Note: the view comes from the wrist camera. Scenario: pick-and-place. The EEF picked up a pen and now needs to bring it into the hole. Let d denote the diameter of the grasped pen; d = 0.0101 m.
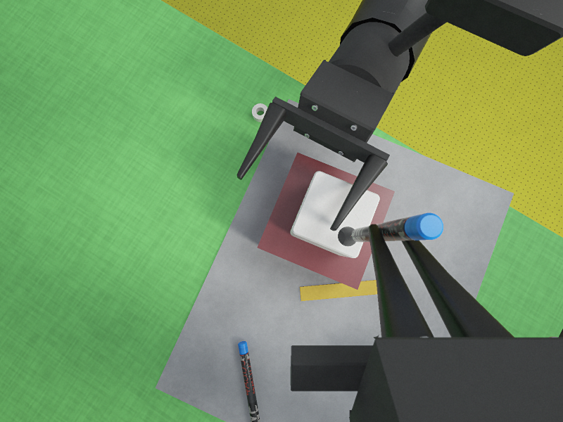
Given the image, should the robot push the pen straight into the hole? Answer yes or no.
Yes. It's lined up and straight, so guide it straight in.
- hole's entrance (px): [347, 236]
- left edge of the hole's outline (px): [337, 236]
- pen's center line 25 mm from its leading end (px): [360, 235]
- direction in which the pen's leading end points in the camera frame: [0.00, 0.10, 0.99]
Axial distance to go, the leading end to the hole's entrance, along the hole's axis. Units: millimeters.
Can't tell exactly from nearly end-on: probably 0 to 18 mm. A look from the side would settle it.
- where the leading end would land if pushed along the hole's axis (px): [350, 236]
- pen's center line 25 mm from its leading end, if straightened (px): [360, 235]
